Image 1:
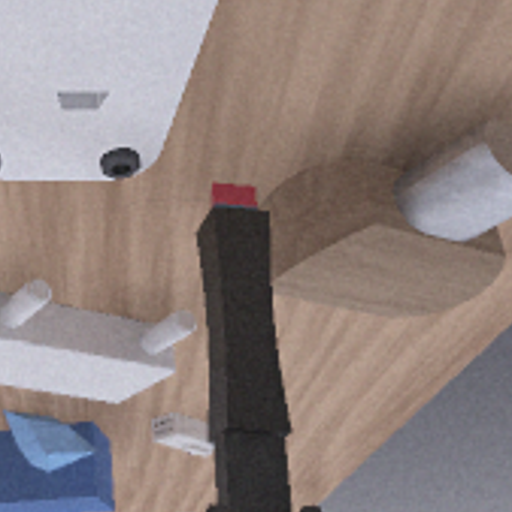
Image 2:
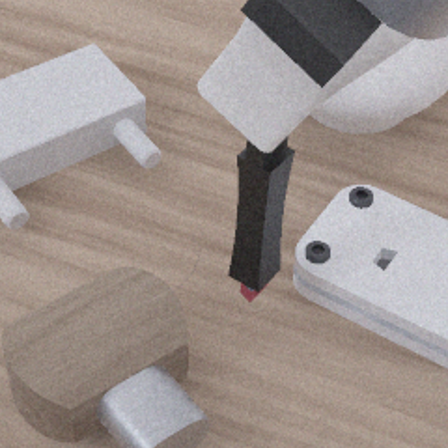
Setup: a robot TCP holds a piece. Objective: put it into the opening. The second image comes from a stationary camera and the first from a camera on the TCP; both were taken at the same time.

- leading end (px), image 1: [229, 190]
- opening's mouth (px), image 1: [81, 100]
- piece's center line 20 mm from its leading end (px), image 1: [238, 307]
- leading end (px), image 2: [252, 290]
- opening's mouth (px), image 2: [384, 257]
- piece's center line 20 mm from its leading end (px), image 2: [259, 225]
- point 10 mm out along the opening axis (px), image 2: [389, 227]
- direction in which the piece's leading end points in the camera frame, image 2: [-0.10, 0.69, 0.72]
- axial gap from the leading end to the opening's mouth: 1.1 mm
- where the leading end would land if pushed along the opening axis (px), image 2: [252, 294]
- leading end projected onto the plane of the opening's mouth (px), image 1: [228, 184]
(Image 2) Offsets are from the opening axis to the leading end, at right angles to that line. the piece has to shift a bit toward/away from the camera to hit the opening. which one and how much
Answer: away, 14.8 mm
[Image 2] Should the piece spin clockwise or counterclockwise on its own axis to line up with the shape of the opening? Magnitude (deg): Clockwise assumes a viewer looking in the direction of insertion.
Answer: 3.6° counterclockwise
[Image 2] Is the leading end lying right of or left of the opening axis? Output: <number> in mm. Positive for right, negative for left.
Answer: -27.9
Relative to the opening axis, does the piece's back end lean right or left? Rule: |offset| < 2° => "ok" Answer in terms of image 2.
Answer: ok
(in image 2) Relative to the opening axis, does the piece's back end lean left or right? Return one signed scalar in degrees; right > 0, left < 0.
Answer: +1.5
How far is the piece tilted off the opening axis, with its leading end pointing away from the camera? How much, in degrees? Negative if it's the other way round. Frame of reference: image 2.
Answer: -2.8
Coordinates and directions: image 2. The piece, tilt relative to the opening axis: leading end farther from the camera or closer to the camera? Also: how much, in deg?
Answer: 2.8° closer
